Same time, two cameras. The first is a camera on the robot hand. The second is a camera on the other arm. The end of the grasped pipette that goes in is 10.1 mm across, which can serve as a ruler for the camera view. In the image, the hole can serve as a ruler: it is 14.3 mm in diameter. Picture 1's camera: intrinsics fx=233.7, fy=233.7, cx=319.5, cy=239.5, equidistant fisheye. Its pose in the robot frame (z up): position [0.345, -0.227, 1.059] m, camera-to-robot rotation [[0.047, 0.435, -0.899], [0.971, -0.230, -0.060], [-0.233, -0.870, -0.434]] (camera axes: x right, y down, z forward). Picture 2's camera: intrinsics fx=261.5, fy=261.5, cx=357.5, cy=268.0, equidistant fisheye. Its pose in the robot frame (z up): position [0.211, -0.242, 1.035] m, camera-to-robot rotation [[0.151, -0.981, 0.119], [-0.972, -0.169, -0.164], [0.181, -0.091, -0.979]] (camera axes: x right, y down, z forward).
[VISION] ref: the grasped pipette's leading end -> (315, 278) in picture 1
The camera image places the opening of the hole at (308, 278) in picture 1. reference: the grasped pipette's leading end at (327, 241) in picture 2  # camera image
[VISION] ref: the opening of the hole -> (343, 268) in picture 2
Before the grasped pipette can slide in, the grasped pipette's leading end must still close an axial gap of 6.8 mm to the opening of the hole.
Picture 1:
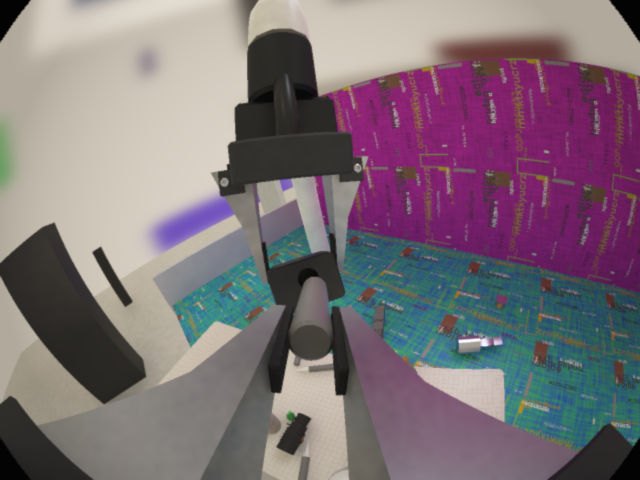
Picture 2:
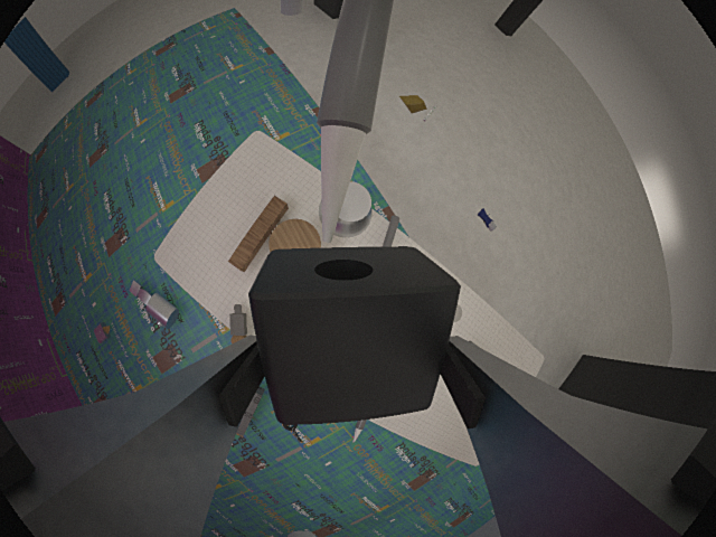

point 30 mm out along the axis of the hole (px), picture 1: (312, 285)
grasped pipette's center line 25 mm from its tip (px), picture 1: (314, 287)
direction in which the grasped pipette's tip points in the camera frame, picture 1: [0.00, -0.02, 1.00]
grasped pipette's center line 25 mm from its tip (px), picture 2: (342, 134)
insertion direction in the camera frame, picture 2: [-0.03, 0.94, 0.35]
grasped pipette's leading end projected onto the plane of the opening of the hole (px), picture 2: (327, 268)
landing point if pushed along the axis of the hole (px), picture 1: (314, 277)
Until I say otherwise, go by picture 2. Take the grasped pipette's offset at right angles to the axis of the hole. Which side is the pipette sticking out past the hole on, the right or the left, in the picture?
left
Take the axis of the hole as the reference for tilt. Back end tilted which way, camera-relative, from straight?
Away from the camera.
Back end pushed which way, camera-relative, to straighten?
Toward the camera.
